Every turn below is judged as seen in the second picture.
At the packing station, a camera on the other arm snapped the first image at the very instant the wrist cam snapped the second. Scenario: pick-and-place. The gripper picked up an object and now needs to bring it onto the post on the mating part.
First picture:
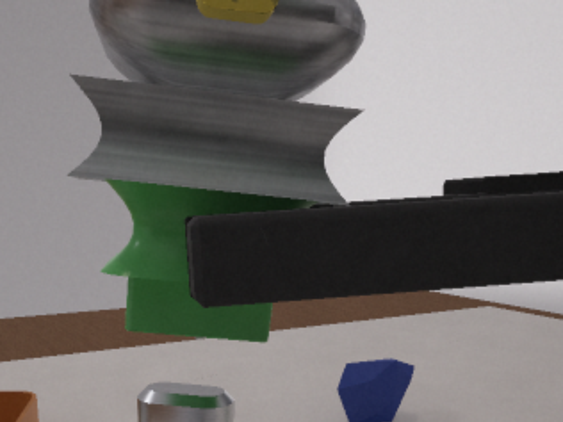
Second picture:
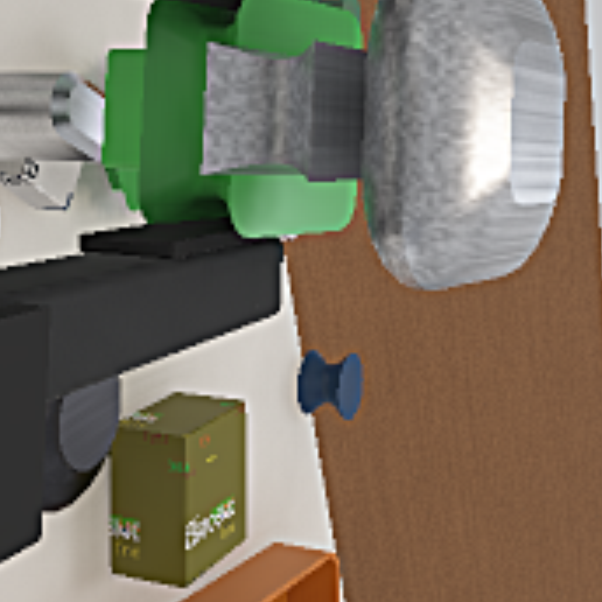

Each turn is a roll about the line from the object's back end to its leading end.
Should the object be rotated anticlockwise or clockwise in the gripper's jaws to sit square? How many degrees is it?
anticlockwise, 1 deg
